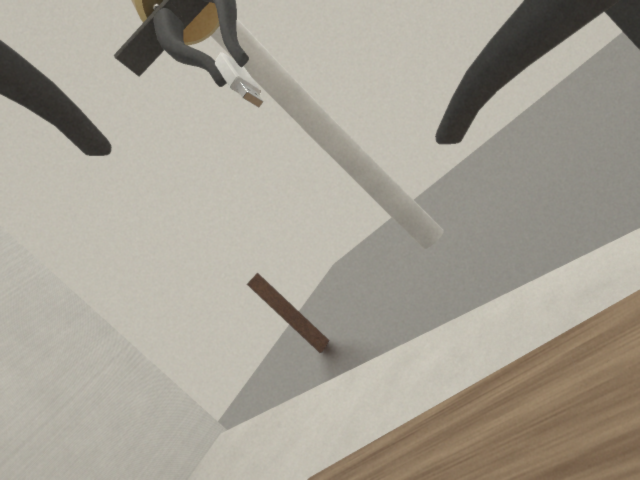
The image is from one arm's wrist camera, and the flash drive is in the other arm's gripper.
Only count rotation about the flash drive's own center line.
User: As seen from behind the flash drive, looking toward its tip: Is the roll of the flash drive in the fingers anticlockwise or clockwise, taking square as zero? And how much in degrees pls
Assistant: 12 degrees clockwise
